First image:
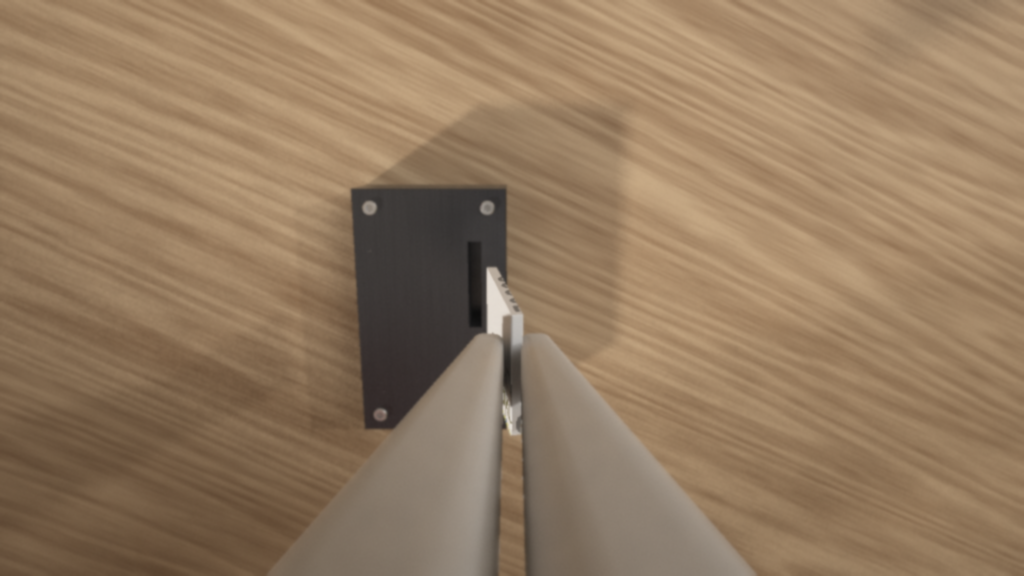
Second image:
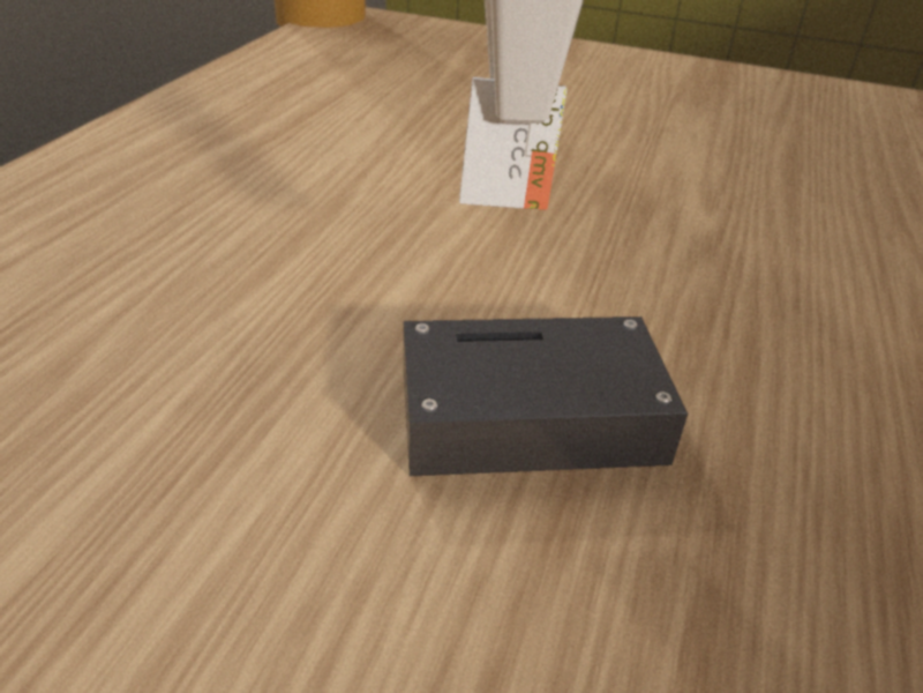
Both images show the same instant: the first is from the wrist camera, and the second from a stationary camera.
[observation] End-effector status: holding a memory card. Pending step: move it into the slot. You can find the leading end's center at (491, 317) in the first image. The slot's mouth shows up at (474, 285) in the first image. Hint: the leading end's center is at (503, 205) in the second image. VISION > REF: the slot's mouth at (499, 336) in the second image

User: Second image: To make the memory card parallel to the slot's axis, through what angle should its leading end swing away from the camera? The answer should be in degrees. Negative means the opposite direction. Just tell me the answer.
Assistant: 11

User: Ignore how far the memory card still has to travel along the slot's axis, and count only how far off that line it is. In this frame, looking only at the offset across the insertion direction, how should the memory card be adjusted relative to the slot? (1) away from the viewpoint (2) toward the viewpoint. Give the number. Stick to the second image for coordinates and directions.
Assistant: 2

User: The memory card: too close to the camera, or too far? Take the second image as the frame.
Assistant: Too far
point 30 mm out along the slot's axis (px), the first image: (467, 311)
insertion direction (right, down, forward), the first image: [0.00, -0.22, 0.97]
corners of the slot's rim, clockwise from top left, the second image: (455, 333), (541, 331), (543, 339), (456, 341)
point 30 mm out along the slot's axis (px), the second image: (508, 249)
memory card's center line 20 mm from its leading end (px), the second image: (513, 130)
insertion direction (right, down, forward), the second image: [-0.05, 0.78, 0.62]
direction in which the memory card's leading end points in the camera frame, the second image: [-0.11, 0.88, 0.47]
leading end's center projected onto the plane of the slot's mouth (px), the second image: (492, 324)
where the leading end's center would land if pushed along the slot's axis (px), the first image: (496, 281)
